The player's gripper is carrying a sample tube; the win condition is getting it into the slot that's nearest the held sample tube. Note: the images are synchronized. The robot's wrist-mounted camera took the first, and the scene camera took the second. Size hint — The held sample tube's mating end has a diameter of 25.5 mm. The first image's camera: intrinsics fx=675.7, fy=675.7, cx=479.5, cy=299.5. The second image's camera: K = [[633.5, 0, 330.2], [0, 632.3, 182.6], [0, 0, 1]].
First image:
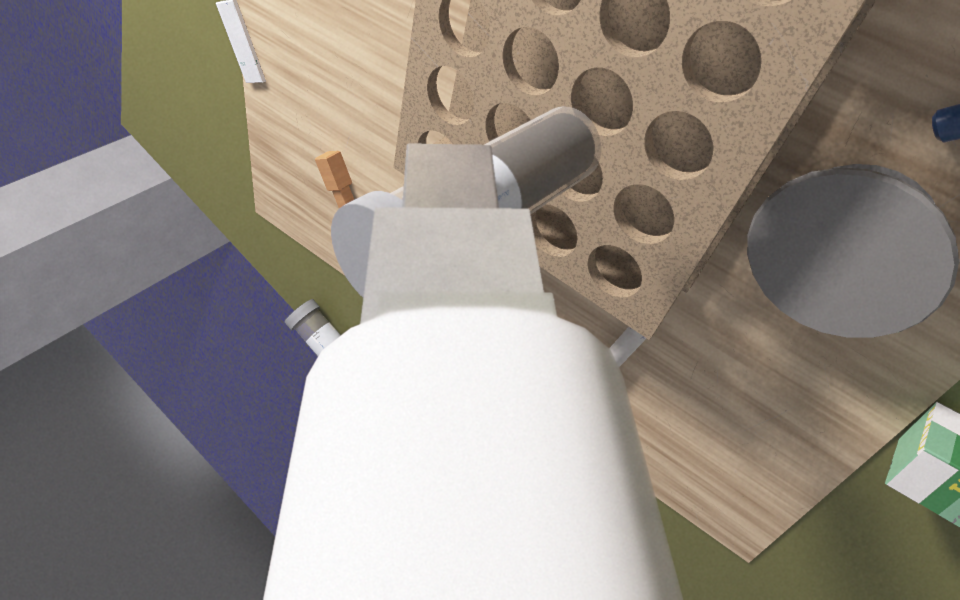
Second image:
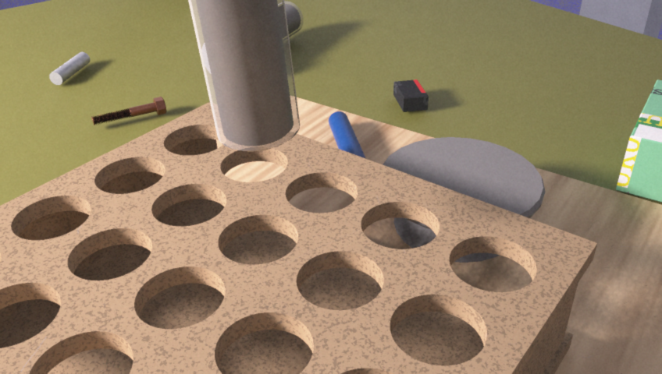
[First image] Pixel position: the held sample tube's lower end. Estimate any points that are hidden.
(570, 142)
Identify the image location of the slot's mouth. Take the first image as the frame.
(601, 102)
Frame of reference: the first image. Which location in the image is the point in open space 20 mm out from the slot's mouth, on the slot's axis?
(574, 121)
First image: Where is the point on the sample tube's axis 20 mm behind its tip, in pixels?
(536, 162)
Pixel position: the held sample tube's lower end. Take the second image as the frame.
(259, 131)
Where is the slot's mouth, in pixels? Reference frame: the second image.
(258, 238)
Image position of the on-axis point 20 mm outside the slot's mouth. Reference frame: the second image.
(252, 188)
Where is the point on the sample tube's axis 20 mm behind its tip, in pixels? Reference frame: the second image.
(249, 72)
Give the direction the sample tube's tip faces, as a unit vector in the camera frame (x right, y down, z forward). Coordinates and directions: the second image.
[0.08, 0.82, 0.56]
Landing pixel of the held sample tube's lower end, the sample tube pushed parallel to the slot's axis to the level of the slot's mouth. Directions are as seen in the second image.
(268, 225)
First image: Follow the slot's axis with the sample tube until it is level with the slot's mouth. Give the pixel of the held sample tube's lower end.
(619, 107)
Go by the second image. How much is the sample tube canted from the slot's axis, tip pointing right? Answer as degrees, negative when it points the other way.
3
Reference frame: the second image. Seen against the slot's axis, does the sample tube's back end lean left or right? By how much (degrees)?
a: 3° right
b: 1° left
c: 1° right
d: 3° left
d
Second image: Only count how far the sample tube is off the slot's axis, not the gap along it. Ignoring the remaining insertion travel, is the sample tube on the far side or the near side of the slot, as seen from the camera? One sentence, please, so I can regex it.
It is on the far side.
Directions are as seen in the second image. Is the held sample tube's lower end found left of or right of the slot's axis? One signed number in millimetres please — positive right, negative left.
3.8
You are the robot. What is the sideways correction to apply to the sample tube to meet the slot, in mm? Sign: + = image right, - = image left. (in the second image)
-3.8 mm
